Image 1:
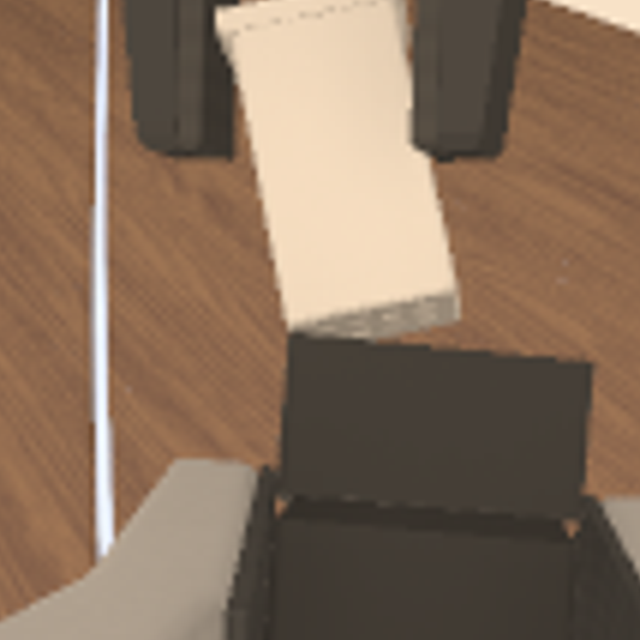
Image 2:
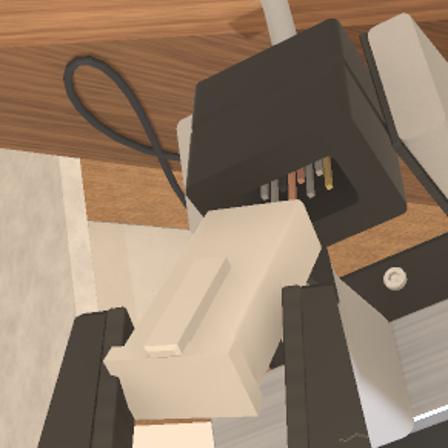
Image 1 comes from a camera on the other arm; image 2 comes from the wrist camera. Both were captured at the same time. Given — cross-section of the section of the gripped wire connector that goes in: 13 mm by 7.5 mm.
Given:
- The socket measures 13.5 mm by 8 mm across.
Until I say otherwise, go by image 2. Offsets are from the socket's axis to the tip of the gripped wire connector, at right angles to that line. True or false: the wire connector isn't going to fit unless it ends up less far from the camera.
True
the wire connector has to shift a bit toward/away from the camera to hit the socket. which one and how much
toward, 2 mm
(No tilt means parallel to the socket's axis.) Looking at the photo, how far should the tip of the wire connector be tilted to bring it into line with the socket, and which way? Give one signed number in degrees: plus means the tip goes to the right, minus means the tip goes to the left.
-19.1°
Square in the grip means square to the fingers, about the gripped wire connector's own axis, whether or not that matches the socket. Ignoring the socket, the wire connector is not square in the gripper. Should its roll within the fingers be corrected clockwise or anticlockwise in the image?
Clockwise
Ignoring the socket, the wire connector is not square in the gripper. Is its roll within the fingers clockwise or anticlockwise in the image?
Anticlockwise
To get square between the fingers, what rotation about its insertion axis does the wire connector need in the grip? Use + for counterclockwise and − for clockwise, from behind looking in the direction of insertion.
-11.9°
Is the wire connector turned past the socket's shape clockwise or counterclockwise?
clockwise
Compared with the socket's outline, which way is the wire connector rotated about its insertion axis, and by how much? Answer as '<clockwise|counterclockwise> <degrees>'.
clockwise 7.3
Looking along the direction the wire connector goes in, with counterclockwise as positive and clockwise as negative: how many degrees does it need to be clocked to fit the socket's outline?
7.3°
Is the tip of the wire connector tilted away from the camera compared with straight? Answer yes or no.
yes
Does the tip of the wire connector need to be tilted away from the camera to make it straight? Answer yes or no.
no
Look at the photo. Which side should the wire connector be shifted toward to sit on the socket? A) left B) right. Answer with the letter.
B
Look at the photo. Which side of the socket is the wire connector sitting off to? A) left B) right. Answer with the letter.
A
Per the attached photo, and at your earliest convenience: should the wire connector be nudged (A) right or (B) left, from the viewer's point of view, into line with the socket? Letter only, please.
A
